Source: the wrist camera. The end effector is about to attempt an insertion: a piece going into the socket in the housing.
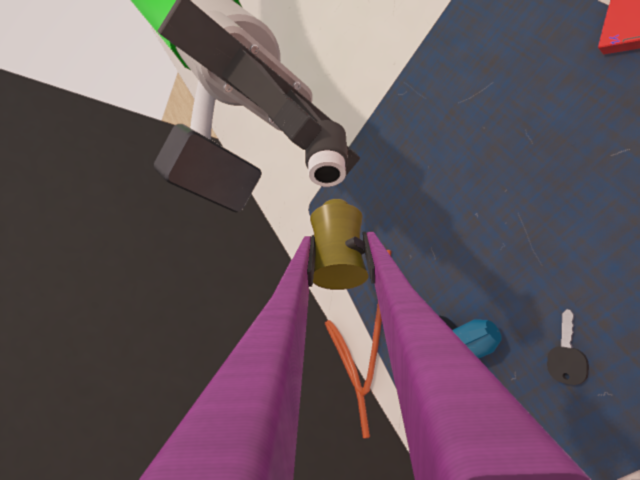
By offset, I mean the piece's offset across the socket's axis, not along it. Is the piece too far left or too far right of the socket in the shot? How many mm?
Right, 2.7 mm
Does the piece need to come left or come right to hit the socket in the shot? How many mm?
Left, 2.7 mm
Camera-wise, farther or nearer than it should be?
Nearer
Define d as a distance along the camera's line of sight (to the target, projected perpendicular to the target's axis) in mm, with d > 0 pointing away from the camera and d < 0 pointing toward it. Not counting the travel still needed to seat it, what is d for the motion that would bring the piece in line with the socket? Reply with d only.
13.5
